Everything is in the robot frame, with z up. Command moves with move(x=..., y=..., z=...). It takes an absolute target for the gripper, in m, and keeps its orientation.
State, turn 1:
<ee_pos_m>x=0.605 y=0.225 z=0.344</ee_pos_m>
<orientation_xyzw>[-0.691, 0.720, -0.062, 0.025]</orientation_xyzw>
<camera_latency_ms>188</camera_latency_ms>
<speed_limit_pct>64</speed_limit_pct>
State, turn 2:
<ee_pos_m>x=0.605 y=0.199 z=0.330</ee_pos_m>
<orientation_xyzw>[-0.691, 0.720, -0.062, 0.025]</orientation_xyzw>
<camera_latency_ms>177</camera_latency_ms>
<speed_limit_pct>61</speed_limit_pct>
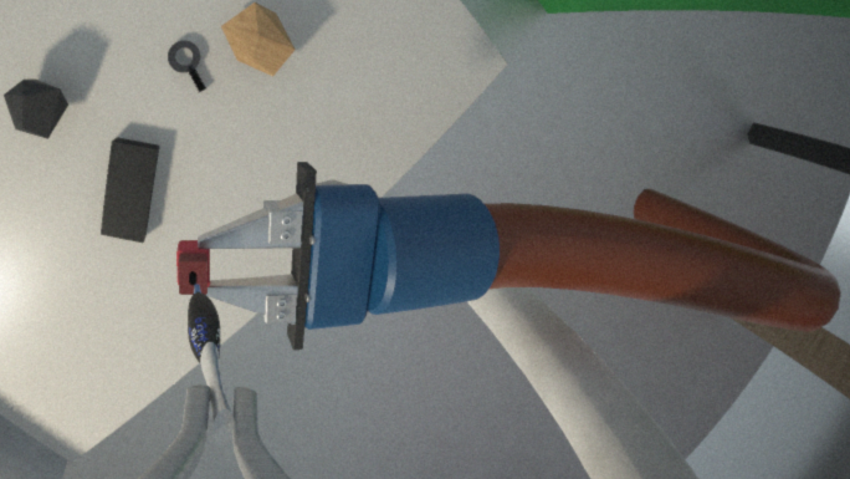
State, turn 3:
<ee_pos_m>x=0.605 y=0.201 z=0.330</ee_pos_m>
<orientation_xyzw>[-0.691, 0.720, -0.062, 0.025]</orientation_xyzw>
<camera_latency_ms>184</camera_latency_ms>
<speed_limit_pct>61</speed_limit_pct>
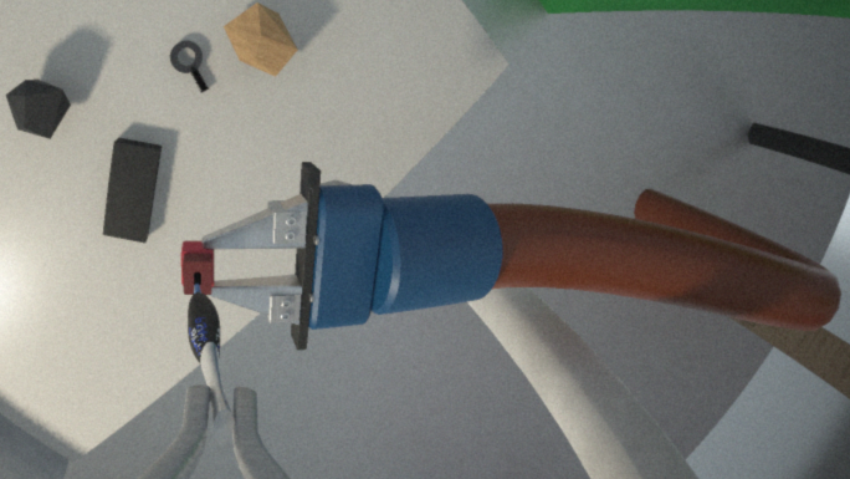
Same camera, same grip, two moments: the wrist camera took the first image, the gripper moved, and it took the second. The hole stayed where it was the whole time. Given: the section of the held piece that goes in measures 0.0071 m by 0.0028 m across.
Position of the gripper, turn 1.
x=0.605 y=0.225 z=0.344
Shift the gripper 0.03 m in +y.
move(x=0.605, y=0.231, z=0.330)
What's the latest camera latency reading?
184 ms
